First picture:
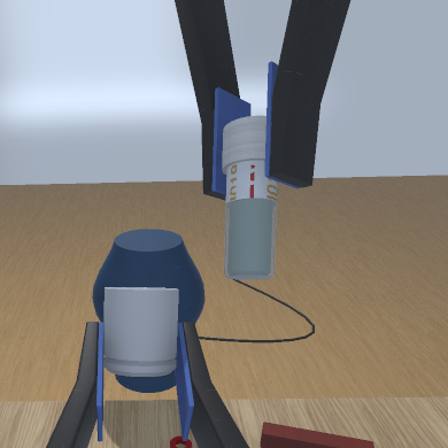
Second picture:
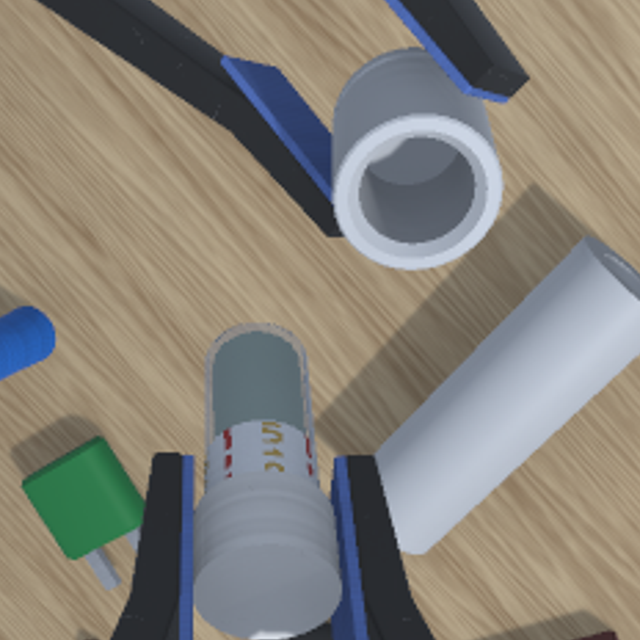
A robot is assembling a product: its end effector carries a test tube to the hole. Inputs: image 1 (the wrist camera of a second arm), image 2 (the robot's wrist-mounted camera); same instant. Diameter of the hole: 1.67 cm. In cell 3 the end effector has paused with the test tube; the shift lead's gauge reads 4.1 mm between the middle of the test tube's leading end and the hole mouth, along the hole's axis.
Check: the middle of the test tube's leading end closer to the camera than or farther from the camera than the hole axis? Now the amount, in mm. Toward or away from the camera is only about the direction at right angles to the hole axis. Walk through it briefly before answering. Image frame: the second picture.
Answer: The second picture: tip at (256, 359), hole at (417, 196)
The first picture: tip at (248, 277), hole at (141, 287)
Let g be the gap along the axis, d the offset away from the second picture's camera, and s the offset to the right in the second picture
s ≈ -24.2 mm
In the second picture it looks 20.3 mm out along the axis: 0.45 g + 0.88 d + 0.14 s = 20.3
In the first picture it looks 4.1 mm out along the axis: 1.0 g + 0.01 d + 0.01 s = 4.1
Solving: g = 4.1 mm, d = 24.8 mm
Answer: Farther, 24.8 mm
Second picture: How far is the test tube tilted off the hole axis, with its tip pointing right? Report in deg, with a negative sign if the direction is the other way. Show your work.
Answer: Tip at (256, 359)
30 mm back along its center line: (262, 494)
If it were straight, that would be at (245, 482)
The difference has a component of 15.9 px right
At about 7.22 px/mm, that's 15.9 / 7.22 = 2.2 mm
Its rear end leans asin(2.2 / 30) = 4° that way, so its tip points left
Answer: -4
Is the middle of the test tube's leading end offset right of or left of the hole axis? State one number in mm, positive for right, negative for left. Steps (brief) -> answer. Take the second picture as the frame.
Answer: Tip at (256, 359), hole at (417, 196)
Gap along the axis ≈ 4.1 mm
Pushed straight in, it lands at (257, 344)
Its miss has a component of 160.5 px left
Scale that way ≈ 6.62 px/mm
Offset = 160.5 / 6.62 = 24.2 mm
Answer: -24.2
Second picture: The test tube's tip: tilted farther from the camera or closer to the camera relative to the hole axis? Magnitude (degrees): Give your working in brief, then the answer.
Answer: Tip at (256, 359)
30 mm back along its center line: (262, 494)
If it were straight, that would be at (245, 482)
The difference has a component of 13.1 px farther from the camera
At about 5.52 px/mm, that's 13.1 / 5.52 = 2.4 mm
Its rear end leans asin(2.4 / 30) = 5° that way, so its tip points closer to the camera
Answer: Closer, 5 deg
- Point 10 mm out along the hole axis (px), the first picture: (142, 256)
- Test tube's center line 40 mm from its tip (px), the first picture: (252, 153)
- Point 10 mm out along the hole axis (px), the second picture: (421, 230)
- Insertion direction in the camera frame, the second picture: [0.07, -0.65, 0.75]
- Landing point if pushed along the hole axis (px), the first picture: (247, 290)
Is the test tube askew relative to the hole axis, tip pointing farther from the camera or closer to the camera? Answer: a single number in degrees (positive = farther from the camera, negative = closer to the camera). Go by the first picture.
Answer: -6
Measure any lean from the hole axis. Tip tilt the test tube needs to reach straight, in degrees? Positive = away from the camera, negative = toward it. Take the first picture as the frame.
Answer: +6°
